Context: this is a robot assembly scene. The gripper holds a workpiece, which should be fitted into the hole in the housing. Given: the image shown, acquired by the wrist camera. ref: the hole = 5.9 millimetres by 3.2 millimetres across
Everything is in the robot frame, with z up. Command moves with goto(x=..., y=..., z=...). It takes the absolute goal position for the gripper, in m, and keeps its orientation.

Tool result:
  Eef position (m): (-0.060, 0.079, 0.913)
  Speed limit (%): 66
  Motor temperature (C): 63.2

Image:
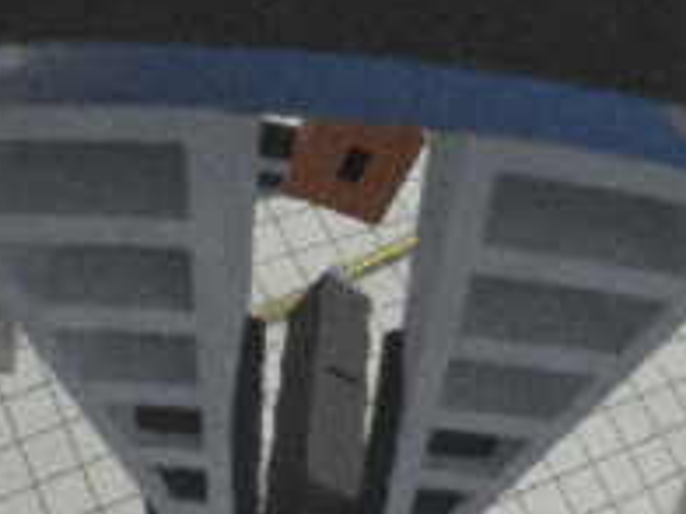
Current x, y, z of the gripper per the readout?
(-0.060, 0.079, 0.913)

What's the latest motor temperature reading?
63.2 C

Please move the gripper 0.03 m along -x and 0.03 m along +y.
goto(x=-0.090, y=0.109, z=0.913)
